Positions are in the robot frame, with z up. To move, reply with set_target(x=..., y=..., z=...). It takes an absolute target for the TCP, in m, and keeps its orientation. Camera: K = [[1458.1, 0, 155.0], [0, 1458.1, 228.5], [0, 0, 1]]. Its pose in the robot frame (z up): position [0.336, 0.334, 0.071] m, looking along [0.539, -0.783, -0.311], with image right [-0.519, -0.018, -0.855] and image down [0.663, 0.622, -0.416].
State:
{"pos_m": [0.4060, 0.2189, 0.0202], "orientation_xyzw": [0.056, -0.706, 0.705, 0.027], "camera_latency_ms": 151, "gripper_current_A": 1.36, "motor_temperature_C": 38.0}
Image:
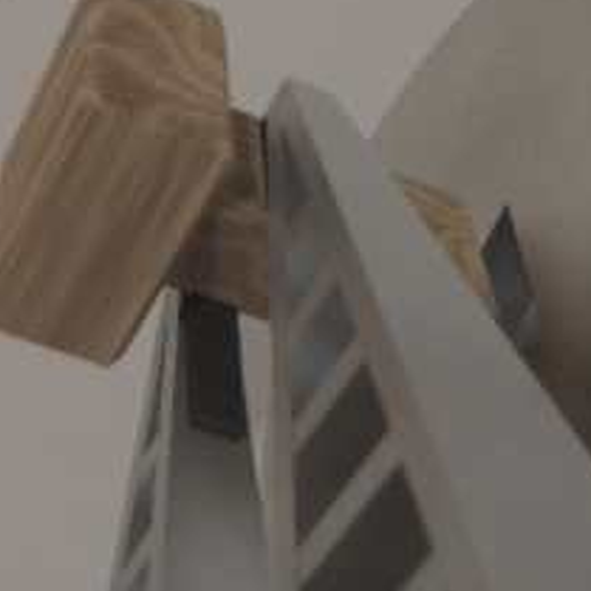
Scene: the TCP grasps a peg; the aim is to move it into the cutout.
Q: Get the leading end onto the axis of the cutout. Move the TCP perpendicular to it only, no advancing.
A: set_target(x=0.4043, y=0.2207, z=0.0202)
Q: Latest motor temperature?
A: 38.0 C
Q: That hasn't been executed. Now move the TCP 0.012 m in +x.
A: set_target(x=0.4180, y=0.2189, z=0.0202)
